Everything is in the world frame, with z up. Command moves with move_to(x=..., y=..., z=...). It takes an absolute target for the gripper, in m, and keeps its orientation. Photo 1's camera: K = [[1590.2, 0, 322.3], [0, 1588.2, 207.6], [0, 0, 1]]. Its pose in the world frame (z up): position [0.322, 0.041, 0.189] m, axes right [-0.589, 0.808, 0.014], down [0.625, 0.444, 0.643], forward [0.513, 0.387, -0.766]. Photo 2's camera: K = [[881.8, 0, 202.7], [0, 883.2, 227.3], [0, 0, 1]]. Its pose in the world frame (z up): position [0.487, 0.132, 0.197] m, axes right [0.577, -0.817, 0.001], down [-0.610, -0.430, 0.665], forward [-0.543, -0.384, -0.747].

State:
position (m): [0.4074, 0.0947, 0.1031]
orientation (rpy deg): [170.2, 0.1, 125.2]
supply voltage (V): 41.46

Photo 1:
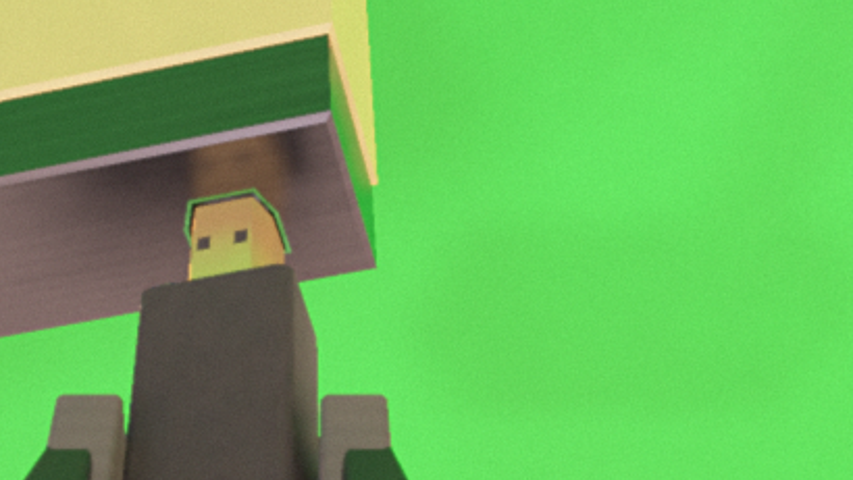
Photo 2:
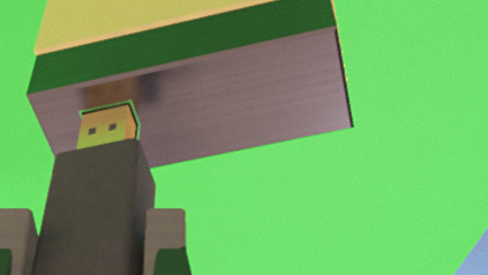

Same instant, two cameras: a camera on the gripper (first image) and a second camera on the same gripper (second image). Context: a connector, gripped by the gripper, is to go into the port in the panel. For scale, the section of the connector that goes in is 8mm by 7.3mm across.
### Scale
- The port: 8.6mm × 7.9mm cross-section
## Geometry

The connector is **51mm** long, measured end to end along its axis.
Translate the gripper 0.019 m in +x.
move_to(x=0.4264, y=0.0947, z=0.1031)
